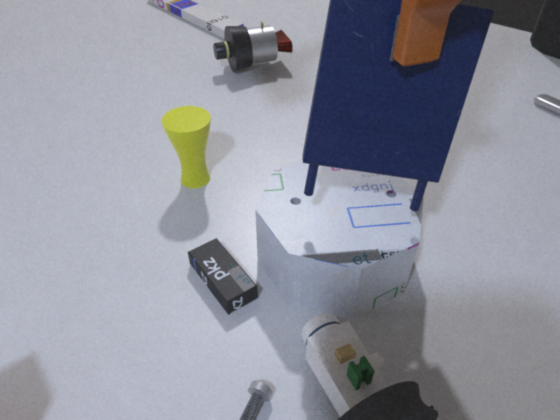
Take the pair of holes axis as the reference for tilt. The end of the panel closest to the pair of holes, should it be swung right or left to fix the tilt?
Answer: It should be swung right.
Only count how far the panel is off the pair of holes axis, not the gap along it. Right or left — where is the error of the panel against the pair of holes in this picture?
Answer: Right
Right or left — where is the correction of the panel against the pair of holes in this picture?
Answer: Left
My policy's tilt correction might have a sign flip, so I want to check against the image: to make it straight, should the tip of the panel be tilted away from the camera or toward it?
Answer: The tip should be tilted away from the camera.
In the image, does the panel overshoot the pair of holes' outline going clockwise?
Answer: Yes.
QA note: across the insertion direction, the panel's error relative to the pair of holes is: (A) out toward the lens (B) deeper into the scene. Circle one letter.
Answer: A
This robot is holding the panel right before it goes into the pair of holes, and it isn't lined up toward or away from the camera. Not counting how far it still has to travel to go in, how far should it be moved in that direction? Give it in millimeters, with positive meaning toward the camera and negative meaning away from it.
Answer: -16.5 mm
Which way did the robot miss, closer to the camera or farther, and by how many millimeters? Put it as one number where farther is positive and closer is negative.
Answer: -16.5 mm
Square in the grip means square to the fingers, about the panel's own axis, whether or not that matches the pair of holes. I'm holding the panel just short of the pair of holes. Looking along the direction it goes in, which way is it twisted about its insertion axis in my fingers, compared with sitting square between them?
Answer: Clockwise
